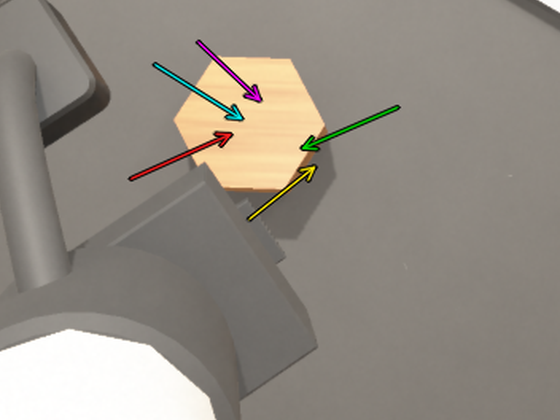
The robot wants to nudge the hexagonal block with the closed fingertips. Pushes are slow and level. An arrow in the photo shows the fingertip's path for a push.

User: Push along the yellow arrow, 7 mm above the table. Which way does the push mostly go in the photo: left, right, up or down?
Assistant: right

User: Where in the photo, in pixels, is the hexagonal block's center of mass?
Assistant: (252, 126)

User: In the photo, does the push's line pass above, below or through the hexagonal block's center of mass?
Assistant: Below it

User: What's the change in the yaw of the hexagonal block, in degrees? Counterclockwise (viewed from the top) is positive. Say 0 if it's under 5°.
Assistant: 21
